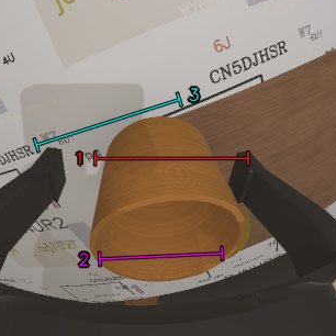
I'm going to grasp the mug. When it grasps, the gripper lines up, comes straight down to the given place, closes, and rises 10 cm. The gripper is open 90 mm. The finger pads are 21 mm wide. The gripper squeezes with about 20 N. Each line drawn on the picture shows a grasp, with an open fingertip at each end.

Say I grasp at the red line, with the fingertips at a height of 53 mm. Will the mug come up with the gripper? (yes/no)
no
